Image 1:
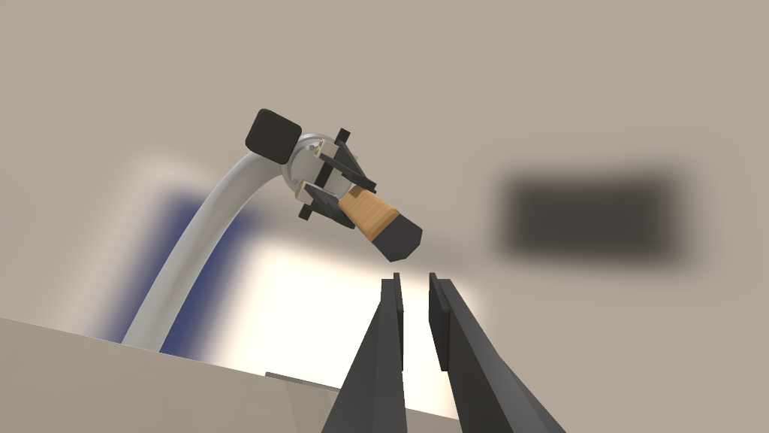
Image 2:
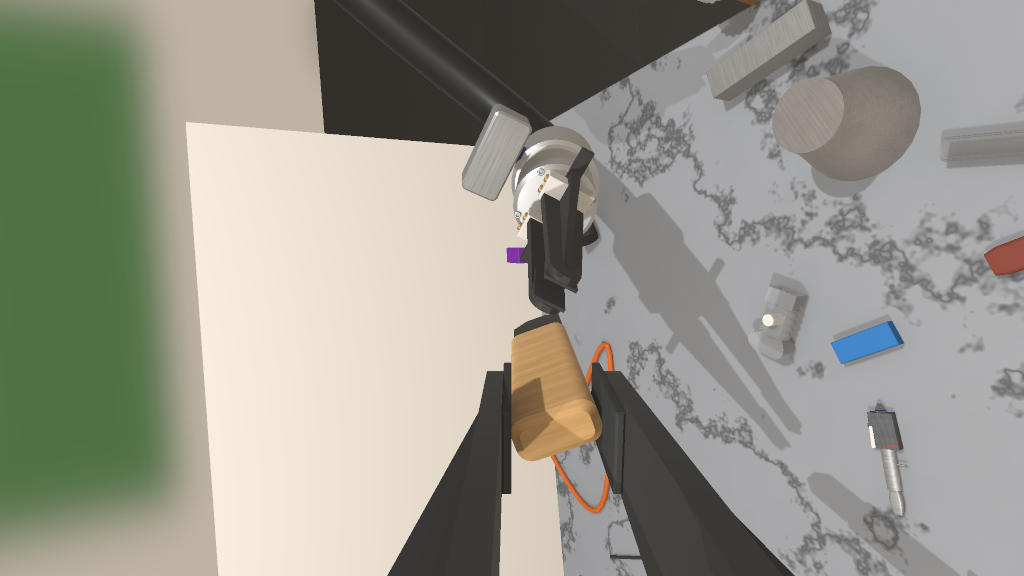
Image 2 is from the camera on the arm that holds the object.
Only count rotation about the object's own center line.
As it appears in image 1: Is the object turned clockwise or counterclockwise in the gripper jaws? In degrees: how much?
20° clockwise
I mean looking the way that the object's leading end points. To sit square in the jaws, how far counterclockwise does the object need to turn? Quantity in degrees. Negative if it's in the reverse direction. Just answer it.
-20
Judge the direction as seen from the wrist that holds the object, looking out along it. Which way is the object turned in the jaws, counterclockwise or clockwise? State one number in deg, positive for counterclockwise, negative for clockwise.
20
